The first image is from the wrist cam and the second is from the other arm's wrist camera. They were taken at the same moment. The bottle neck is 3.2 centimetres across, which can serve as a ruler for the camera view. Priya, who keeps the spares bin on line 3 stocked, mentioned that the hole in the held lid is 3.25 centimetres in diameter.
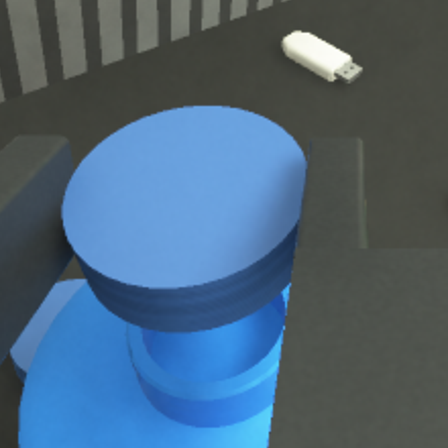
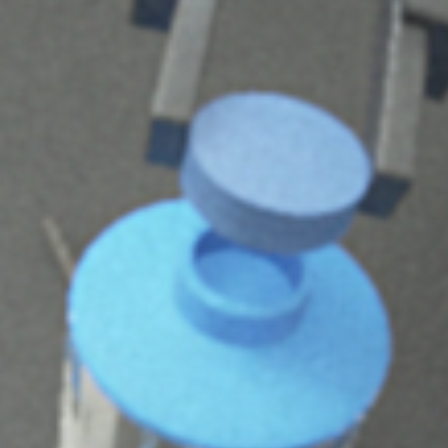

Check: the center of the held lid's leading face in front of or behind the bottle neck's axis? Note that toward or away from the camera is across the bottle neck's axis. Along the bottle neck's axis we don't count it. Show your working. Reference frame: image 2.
Image 2: leading end at (267, 192), bottle neck at (247, 262)
Image 1: leading end at (200, 232), bottle neck at (214, 315)
Let g be the gap along the axis, d the offset away from image 2's camera, and s the offset to the right in image 2
s ≈ 0.3 mm
In image 2 it looks 15.2 mm out along the axis: 0.7 g + 0.71 d = 15.2
In image 1 it looks 13.4 mm out along the axis: 0.55 g - 0.77 d + 0.32 s = 13.4
Solving: g = 22.8 mm, d = -1.0 mm
So: In front

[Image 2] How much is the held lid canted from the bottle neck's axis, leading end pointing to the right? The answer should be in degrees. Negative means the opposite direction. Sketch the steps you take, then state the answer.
Leading end at (267, 192)
10 mm back along its center line: (279, 156)
If it were straight, that would be at (277, 156)
The difference has a component of 1.3 px to the right
At about 4.99 px/mm, that's 1.3 / 4.99 = 0.3 mm
Its back end leans asin(0.3 / 10) = 2° that way, so its leading end points to the left
So: -2
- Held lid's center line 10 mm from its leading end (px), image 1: (190, 191)
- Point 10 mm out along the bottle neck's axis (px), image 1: (208, 283)
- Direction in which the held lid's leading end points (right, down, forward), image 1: [-0.01, 0.74, 0.68]
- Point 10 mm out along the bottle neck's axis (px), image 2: (256, 230)
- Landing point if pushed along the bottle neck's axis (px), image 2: (248, 265)
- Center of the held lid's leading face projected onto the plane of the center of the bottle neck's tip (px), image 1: (214, 310)
